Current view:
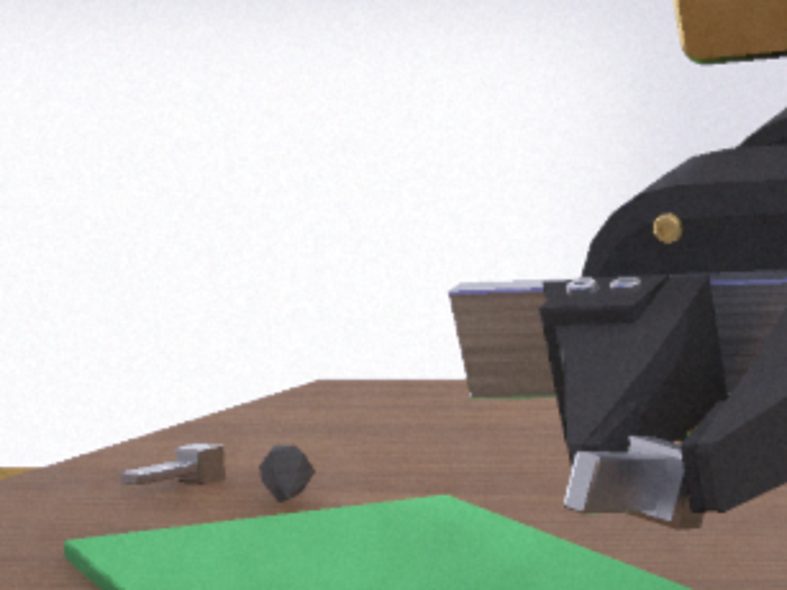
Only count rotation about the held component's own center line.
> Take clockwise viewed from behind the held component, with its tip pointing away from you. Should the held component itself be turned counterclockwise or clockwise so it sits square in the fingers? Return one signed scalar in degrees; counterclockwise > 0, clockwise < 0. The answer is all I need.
-16

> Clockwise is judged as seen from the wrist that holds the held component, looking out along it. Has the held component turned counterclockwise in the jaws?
yes
